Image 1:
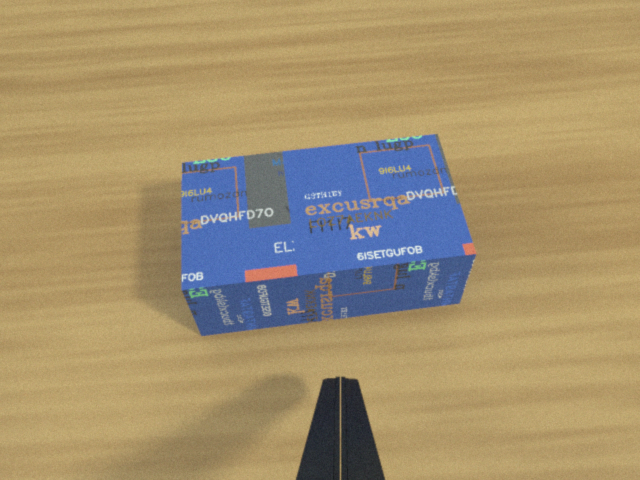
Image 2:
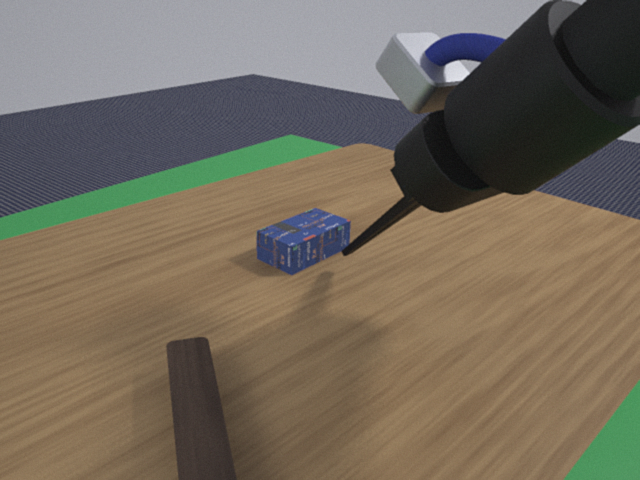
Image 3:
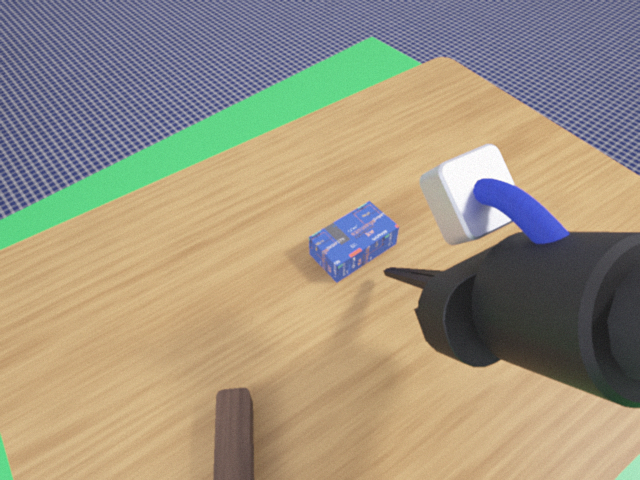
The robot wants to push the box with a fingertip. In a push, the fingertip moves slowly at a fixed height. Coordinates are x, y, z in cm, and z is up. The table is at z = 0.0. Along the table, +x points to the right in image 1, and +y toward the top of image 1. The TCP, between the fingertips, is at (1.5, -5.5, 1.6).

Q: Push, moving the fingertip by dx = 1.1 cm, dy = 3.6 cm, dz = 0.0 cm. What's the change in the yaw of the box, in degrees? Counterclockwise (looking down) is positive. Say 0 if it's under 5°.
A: 17

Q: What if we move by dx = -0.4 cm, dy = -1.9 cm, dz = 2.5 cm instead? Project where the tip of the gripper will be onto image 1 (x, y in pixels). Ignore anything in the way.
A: (317, 440)

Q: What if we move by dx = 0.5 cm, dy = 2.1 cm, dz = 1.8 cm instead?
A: (361, 259)

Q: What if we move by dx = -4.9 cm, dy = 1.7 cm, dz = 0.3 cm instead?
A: (123, 312)
